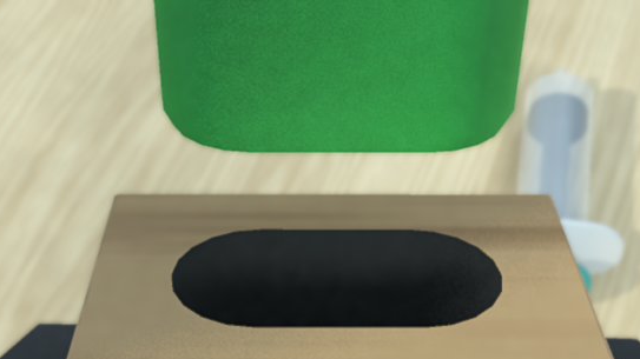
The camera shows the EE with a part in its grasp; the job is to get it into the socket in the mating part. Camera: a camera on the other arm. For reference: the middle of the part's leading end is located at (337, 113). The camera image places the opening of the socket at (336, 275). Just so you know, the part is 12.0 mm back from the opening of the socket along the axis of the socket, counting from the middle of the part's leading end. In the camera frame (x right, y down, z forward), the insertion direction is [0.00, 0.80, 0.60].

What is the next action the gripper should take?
It's lined up and straight, so slide it straight in.
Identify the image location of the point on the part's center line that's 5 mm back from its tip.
(339, 34)
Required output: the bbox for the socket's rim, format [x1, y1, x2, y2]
[172, 229, 502, 327]
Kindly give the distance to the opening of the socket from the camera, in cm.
7.2 cm
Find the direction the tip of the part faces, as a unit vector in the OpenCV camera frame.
[0.00, 0.80, 0.60]
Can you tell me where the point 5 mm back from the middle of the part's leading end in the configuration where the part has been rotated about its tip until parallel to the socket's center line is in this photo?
(339, 34)
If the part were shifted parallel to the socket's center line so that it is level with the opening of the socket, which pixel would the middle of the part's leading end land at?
(333, 277)
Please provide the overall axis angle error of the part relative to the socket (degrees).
0
